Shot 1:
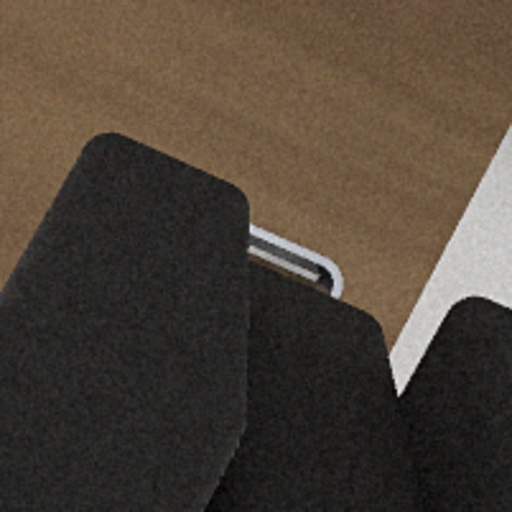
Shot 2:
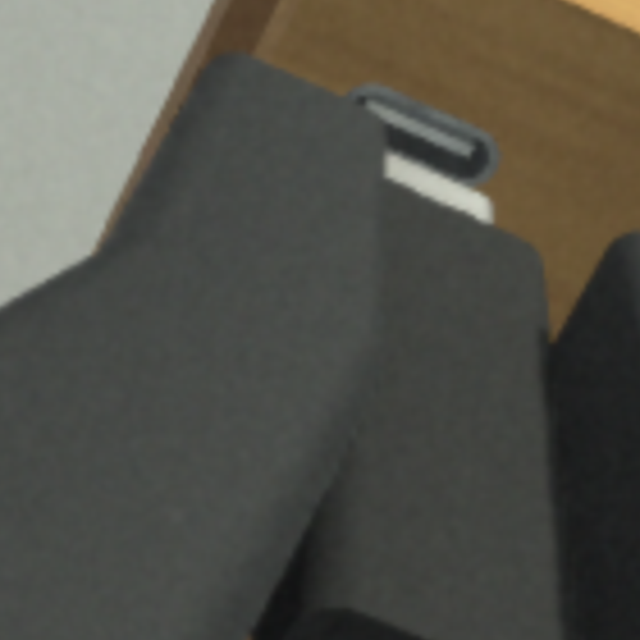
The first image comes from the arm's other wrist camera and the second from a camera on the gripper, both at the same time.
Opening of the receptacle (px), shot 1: [270, 265]
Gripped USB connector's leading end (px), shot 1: [268, 280]
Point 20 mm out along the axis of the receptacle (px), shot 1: [286, 434]
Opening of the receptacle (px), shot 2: [419, 136]
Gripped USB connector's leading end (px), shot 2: [422, 188]
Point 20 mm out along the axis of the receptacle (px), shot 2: [414, 352]
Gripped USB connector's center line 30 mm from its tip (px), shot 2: [417, 605]
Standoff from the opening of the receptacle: 4.1 mm
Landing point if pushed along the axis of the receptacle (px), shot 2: [423, 150]
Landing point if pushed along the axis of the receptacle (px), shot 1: [266, 251]
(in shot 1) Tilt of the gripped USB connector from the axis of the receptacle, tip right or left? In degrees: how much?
0 degrees
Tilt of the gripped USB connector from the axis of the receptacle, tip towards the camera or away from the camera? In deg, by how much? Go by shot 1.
0 degrees
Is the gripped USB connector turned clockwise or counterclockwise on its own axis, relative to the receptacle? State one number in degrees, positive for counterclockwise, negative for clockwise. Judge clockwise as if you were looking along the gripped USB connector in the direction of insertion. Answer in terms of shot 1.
0
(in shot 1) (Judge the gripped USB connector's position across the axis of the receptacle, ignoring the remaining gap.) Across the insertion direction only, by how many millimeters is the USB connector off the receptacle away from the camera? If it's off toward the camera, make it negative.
-0.9 mm
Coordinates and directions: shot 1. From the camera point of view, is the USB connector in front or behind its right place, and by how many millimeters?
In front, 0.9 mm
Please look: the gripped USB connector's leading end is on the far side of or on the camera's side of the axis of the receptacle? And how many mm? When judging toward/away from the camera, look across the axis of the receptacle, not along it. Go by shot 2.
Far side, 0.9 mm
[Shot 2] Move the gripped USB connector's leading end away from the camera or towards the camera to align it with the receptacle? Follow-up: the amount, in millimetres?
Towards, 0.9 mm
